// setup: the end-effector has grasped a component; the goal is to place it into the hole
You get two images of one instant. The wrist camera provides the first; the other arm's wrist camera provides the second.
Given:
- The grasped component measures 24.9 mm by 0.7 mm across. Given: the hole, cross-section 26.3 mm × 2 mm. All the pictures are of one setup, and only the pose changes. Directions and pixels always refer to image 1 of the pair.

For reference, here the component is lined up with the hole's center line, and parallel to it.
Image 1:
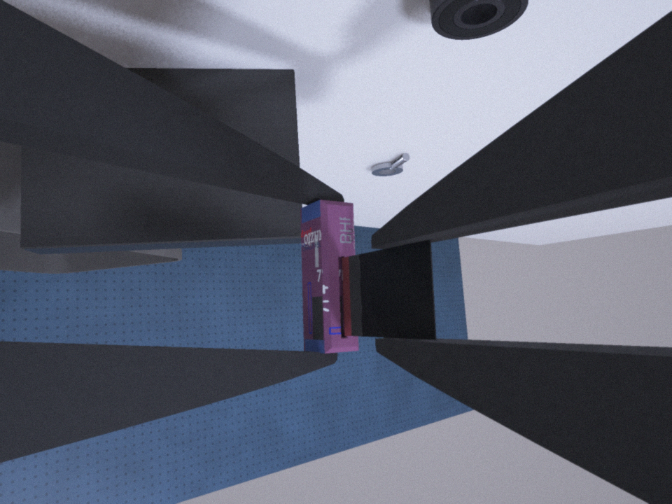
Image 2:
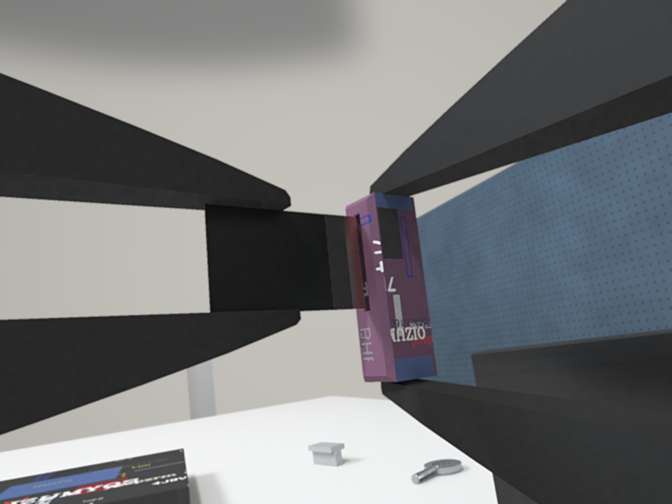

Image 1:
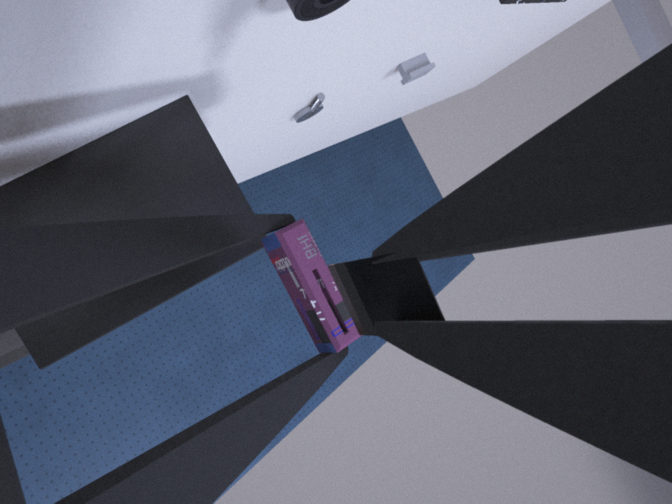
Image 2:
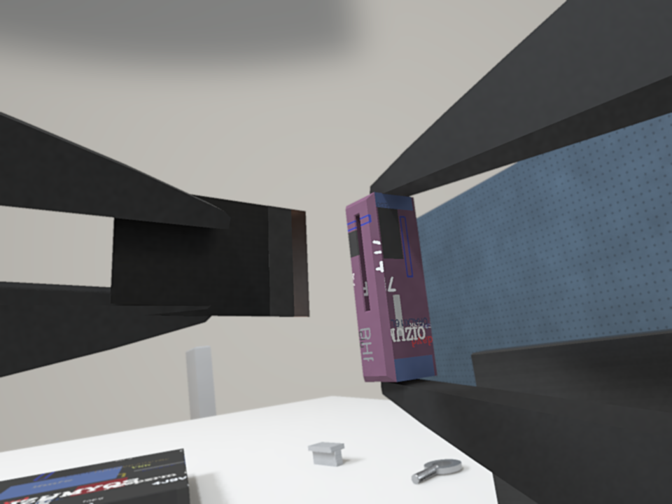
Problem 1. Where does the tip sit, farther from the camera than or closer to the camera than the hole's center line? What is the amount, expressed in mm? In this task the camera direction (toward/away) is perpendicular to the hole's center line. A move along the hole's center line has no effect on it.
7 mm closer
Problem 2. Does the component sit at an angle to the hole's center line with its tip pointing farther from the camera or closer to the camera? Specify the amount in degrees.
1 degree closer
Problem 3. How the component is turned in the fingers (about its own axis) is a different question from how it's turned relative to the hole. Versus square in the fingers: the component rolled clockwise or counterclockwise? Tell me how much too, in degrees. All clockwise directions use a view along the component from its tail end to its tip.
27 degrees counterclockwise
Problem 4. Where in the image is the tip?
(344, 300)
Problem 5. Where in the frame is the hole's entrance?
(330, 301)
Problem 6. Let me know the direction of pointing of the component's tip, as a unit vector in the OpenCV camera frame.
[-0.50, 0.11, 0.86]

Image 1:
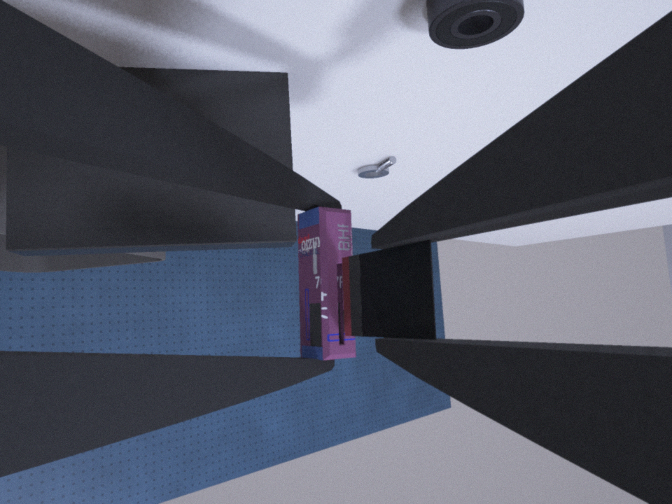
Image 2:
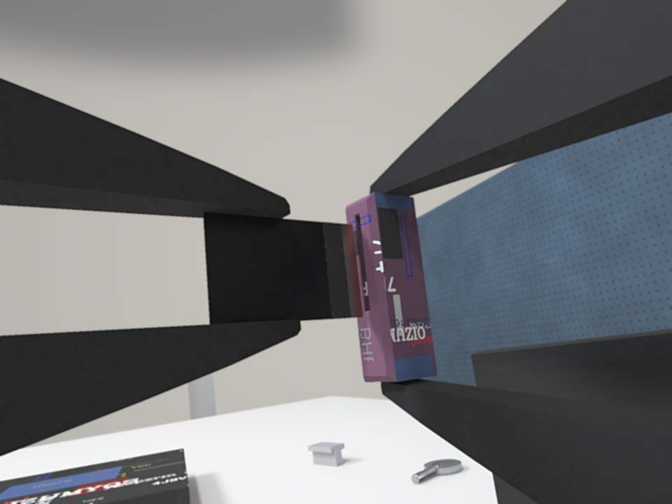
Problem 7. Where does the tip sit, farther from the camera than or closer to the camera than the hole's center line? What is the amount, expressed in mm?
0 mm
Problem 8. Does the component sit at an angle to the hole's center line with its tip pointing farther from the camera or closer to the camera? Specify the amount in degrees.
3 degrees farther
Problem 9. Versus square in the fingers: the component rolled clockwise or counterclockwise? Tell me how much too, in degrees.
0 degrees
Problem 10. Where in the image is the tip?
(344, 296)
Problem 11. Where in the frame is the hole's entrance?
(341, 303)
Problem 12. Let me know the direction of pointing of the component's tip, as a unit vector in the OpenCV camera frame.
[-0.50, 0.11, 0.86]

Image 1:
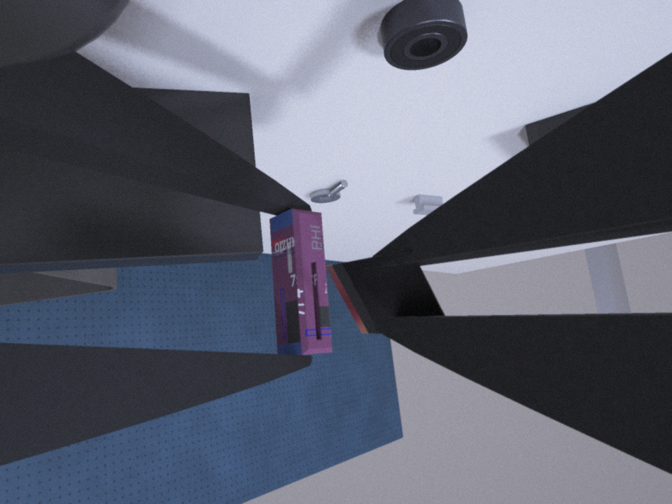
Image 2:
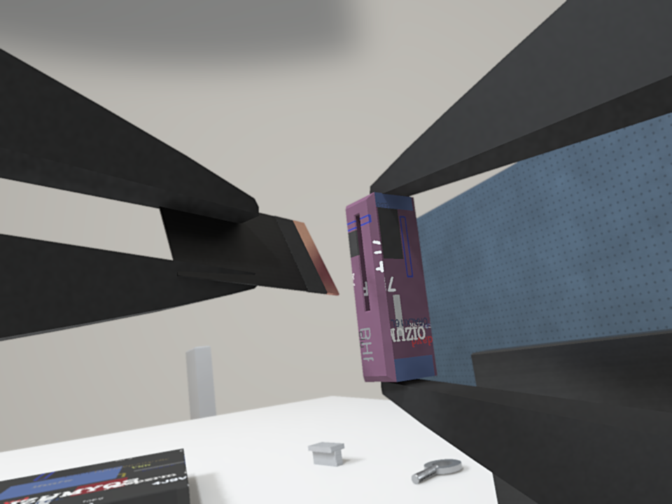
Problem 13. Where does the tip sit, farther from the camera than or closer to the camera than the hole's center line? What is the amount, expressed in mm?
2 mm farther
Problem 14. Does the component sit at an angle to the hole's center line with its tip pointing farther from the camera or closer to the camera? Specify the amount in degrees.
10 degrees farther
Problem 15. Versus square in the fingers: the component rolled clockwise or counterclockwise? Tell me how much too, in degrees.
31 degrees counterclockwise
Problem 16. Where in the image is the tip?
(344, 299)
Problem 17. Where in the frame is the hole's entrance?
(316, 299)
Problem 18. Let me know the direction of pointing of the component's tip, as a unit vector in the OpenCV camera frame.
[-0.50, 0.11, 0.86]

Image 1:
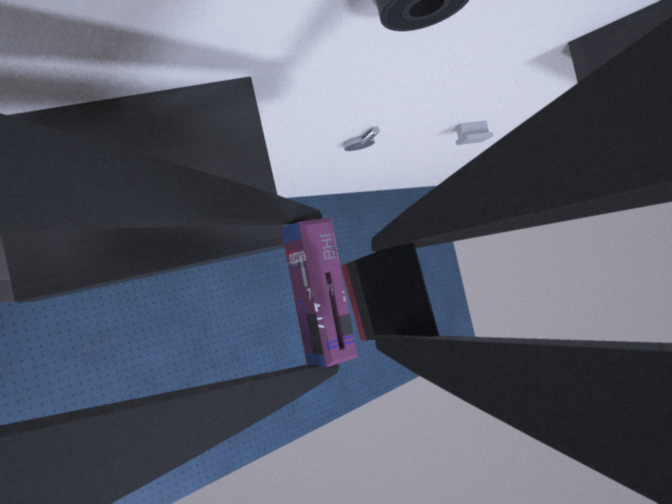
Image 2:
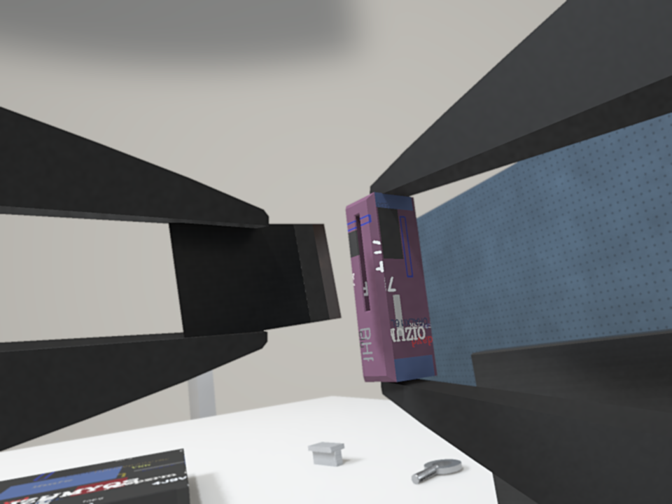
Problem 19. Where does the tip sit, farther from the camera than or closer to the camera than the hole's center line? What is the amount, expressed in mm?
1 mm farther
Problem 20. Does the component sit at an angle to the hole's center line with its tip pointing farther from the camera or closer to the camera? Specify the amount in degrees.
7 degrees farther
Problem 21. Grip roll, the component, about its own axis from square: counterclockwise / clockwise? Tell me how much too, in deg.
12 degrees counterclockwise
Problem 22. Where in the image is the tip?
(351, 302)
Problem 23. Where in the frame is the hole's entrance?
(335, 310)
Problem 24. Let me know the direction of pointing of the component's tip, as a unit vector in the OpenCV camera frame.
[-0.40, 0.18, 0.90]
